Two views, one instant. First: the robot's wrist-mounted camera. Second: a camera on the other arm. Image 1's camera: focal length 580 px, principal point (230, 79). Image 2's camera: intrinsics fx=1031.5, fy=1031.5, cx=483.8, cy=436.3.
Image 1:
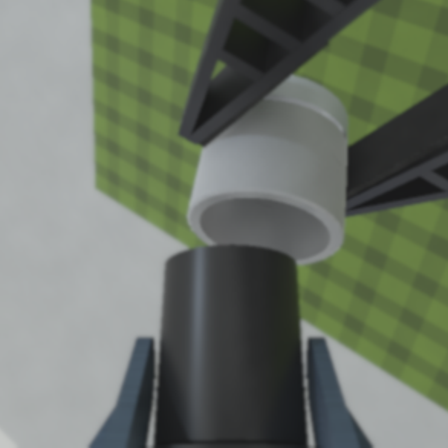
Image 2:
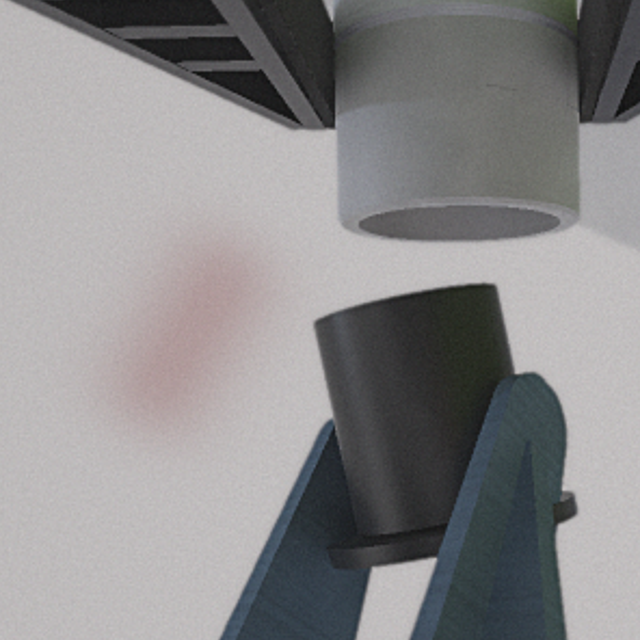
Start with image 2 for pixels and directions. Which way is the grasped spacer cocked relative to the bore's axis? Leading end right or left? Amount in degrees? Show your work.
Leading end at (405, 305)
20 mm back along its center line: (445, 493)
If it were straight, that would be at (409, 497)
The difference has a component of 36.3 px right
At about 9.57 px/mm, that's 36.3 / 9.57 = 3.8 mm
Its back end leans asin(3.8 / 20) = 11° that way, so its leading end points left
Answer: Left, 11 deg
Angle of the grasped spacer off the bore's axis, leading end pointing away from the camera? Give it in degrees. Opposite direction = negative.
1
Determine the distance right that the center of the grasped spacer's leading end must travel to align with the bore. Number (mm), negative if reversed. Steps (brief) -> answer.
Leading end at (405, 305), bore at (459, 225)
Gap along the axis ≈ 8.4 mm
Pushed straight in, it lands at (403, 224)
Its miss has a component of 55.7 px left
Scale that way ≈ 9.58 px/mm
Offset = 55.7 / 9.58 = 5.8 mm
Answer: 5.8
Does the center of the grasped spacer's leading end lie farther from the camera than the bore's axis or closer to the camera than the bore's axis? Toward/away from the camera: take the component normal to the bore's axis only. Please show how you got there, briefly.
Image 2: leading end at (405, 305), bore at (459, 225)
Image 1: leading end at (230, 267), bore at (263, 231)
Let g be the gap along the axis, d the offset away from image 2's camera, and s the offset to the right in image 2
s ≈ -5.8 mm
In image 2 it looks 8.1 mm out along the axis: 0.99 g + 0.17 d = 8.1
In image 1 it looks -4.1 mm across the axis (right is positive): -0.59 d + 0.81 s = -4.1
Solving: g = 8.4 mm, d = -1.0 mm
Answer: Closer
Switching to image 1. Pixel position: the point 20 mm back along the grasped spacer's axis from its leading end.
(230, 425)
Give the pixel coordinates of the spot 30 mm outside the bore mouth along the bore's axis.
(234, 447)
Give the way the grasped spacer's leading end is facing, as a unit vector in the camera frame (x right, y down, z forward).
[0.00, -0.82, 0.57]
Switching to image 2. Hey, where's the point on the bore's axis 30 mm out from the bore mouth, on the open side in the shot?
(465, 510)
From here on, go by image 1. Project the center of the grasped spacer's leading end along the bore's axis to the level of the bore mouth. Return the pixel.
(239, 215)
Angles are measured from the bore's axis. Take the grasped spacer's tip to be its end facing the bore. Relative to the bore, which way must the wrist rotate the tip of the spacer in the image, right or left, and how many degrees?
Right, 9 degrees
